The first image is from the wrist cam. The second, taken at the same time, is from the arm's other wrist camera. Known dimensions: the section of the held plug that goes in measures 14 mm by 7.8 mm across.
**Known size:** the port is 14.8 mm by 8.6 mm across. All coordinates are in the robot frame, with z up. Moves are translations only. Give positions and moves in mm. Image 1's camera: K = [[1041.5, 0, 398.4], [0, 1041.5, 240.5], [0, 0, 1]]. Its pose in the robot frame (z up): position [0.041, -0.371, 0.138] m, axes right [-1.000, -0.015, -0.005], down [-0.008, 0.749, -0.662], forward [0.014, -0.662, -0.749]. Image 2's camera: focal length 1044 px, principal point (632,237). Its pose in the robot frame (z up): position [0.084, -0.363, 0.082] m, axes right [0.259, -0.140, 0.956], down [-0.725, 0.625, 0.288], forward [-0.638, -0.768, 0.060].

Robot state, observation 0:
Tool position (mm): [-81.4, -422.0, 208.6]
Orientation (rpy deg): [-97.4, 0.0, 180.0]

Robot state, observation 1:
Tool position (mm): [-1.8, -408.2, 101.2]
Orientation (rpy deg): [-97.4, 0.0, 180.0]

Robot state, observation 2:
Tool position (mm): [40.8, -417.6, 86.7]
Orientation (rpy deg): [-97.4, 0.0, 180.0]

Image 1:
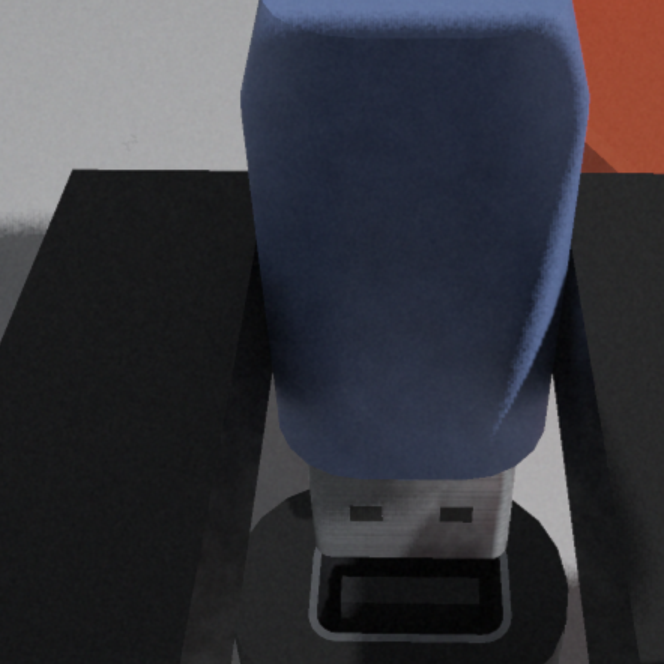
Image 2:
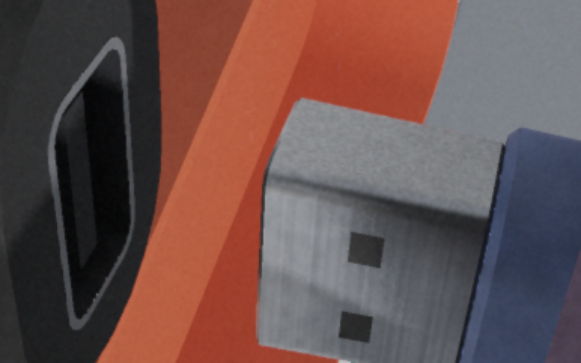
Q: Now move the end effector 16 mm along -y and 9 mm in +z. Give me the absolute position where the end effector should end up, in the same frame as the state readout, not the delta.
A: [40.8, -433.6, 95.7]

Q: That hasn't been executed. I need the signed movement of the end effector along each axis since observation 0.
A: [122.2, 4.4, -121.9]
